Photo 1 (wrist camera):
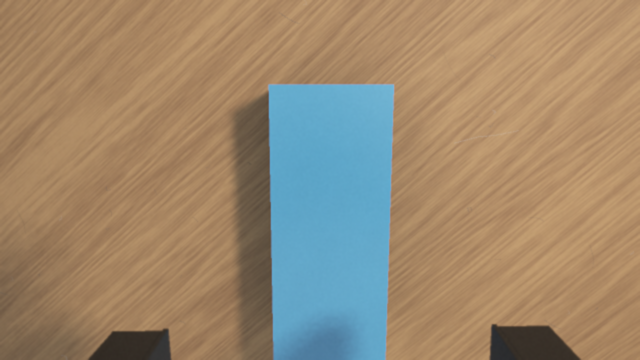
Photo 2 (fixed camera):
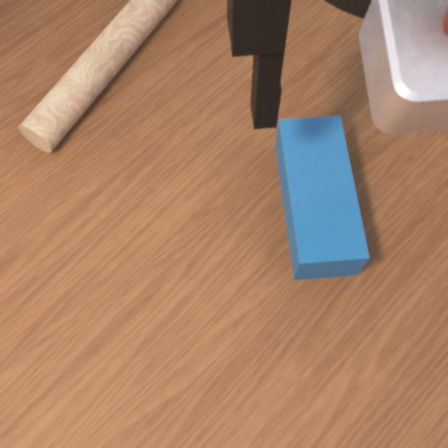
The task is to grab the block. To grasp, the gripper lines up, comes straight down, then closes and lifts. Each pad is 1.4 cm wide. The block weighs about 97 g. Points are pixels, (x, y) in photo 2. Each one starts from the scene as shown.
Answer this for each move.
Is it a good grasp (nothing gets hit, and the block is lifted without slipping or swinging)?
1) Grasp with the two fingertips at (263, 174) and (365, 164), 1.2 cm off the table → Yes.
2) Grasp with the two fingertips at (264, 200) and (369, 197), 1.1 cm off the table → Yes.
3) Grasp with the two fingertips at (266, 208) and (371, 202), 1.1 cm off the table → Yes.
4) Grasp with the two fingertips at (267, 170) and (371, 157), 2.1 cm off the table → Yes.
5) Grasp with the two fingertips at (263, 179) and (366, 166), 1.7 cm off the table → Yes.
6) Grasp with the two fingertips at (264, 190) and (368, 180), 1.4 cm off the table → Yes.
